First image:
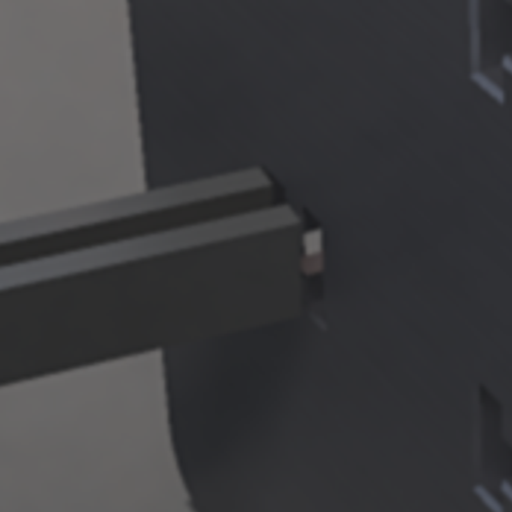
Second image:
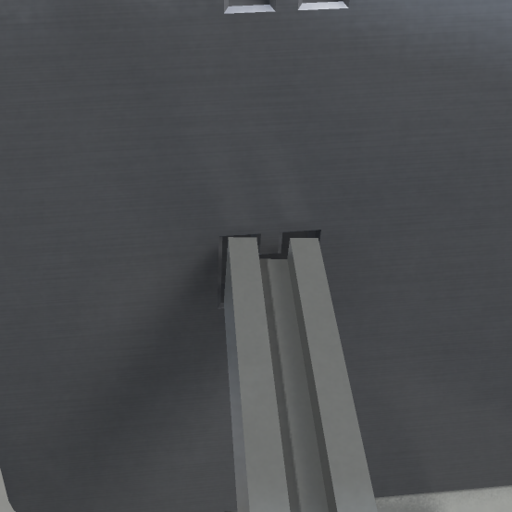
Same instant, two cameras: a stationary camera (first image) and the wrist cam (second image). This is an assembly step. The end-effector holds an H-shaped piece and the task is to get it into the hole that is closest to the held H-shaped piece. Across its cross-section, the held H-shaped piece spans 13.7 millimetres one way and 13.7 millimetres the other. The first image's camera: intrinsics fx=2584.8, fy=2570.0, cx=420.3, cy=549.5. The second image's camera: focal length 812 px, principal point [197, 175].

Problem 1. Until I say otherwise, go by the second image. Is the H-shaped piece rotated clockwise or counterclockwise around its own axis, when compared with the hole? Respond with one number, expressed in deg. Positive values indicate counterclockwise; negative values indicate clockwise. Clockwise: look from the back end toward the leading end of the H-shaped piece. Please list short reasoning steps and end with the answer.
Across its leading end, its midline runs from [225, 270] to [313, 271]
Matched to the hole, that would run from [225, 271] to [313, 270]
So it's rolled about 2° clockwise
Answer: -2
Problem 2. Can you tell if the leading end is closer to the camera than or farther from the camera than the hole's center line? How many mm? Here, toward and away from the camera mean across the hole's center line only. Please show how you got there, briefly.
The second image: leading end at [269, 271], hole at [267, 270]
The first image: leading end at [280, 241], hole at [293, 248]
Let g be the gap along the axis, d the offset away from the second image's camera, and s the offset to the right in the second image
s ≈ 0.3 mm
In the second image it looks 0.2 mm out along the axis: 0.71 g + 0.71 d = 0.2
In the first image it looks -1.3 mm across the axis (down is positive): 0.93 d + 0.37 s = -1.3
Solving: g = 1.8 mm, d = -1.5 mm
Answer: Closer, 1.5 mm
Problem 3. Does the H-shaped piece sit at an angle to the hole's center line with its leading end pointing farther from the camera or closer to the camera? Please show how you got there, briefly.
If it were straight, the H-shaped piece would be seen about 45° from end-on
It's seen about 43° from end-on
Its back end leans 45 - 43 = 2° closer to the camera, so its leading end points farther from the camera
Answer: Farther
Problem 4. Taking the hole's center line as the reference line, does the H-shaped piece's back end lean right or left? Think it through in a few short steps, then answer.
Leading end at [269, 271]
30 mm back along its center line: [291, 431]
If it were straight, that would be at [309, 434]
The difference has a component of 16.8 px left
At about 7.85 px/mm, that's 16.8 / 7.85 = 2.1 mm
Its back end leans asin(2.1 / 30) = 4° that way, so its leading end points right
Answer: Left
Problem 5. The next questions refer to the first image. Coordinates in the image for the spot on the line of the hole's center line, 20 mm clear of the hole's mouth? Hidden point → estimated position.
[147, 292]
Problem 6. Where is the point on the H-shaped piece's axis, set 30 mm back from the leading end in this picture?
[49, 293]
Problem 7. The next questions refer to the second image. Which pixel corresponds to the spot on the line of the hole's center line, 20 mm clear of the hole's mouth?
[291, 369]
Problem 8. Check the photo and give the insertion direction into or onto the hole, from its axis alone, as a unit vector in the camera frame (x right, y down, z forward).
[-0.10, -0.60, 0.79]
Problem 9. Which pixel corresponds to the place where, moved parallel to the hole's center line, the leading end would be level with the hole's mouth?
[267, 263]
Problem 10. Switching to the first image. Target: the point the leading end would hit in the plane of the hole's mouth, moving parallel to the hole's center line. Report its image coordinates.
[293, 237]
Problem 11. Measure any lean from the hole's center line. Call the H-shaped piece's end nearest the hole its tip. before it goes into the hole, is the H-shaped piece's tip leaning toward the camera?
yes
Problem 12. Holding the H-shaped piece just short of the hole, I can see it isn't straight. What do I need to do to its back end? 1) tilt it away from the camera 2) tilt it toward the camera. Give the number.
2
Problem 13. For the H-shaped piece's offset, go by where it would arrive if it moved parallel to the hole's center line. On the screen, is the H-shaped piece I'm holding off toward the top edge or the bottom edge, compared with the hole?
top
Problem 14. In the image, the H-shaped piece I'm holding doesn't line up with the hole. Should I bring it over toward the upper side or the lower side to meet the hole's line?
lower
